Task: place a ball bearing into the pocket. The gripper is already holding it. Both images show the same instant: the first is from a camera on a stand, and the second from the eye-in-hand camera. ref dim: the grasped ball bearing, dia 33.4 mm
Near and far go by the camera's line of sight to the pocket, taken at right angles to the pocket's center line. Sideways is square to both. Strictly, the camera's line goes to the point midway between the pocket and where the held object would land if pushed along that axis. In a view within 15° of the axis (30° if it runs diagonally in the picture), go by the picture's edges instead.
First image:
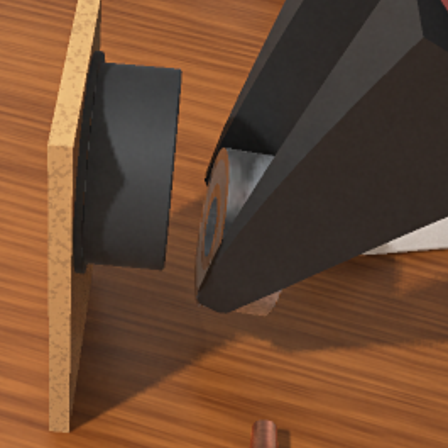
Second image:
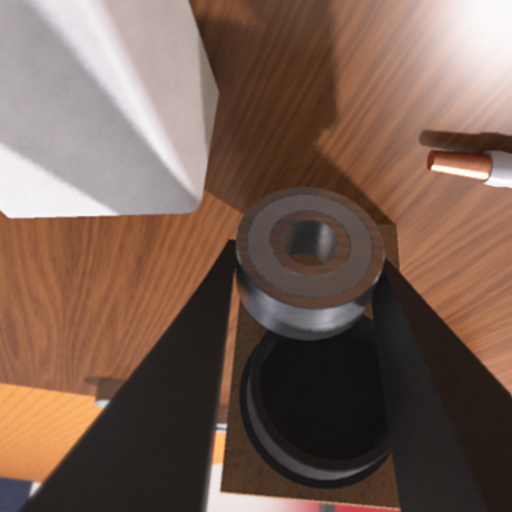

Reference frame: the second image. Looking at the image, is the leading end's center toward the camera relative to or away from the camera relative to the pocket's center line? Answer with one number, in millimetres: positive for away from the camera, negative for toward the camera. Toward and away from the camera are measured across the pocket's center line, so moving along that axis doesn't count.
+17
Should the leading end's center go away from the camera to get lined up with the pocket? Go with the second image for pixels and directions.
No
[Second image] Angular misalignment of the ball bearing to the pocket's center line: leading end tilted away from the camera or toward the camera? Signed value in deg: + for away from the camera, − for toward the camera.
-6
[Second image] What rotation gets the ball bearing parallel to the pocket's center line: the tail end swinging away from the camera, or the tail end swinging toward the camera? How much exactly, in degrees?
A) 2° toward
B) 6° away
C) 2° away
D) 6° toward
D
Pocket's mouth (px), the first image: (173, 170)
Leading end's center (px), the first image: (210, 226)
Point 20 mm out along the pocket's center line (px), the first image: (277, 179)
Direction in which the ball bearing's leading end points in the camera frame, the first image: [-0.98, -0.16, -0.08]
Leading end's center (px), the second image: (303, 275)
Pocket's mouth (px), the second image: (331, 380)
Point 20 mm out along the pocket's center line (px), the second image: (348, 355)
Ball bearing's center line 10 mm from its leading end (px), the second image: (308, 252)
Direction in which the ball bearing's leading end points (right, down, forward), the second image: [-0.04, 0.65, 0.76]
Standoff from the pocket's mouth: 9 mm
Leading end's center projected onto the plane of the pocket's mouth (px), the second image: (299, 290)
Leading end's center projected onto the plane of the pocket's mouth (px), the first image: (167, 222)
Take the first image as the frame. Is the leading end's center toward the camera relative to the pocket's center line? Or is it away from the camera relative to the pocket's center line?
Away
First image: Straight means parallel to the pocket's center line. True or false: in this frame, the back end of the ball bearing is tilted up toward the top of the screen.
False
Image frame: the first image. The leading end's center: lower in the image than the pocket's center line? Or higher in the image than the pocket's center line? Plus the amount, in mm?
Lower, 11 mm
